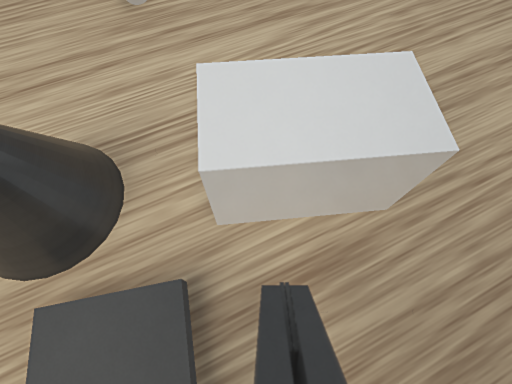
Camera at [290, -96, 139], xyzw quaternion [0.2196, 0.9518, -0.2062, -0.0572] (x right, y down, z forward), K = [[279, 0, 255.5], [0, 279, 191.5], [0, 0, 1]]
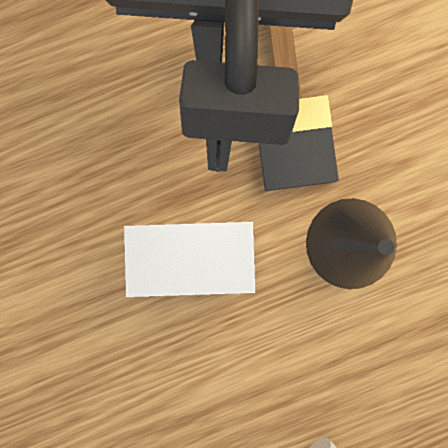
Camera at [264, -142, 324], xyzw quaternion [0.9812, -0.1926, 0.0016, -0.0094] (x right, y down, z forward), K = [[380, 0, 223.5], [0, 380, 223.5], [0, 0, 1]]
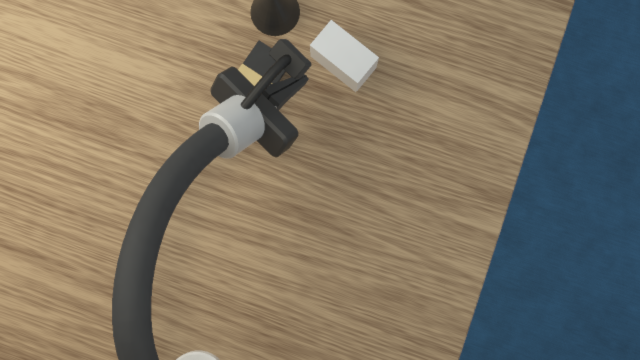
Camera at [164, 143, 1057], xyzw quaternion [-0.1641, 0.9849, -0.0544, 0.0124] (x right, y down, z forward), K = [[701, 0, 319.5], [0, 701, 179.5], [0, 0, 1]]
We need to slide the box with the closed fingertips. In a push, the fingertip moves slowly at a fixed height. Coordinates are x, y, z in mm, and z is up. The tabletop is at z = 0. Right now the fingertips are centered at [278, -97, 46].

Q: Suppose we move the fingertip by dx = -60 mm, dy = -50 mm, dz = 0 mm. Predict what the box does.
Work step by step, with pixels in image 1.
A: The push goes from [282, 298] to [351, 116].
In image 1, it goes mostly up.
The center of mass is at [304, 146]. Projected to the push's height, it's at [312, 123].
The push's line passes right of the center of mass.
Pushing up, right of the center of mass, turns it counterclockwise.
Answer: It slides, and turns counterclockwise by about 25° (seen from above).

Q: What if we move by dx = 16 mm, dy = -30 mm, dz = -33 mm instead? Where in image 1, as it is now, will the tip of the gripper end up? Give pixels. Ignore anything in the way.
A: [211, 256]
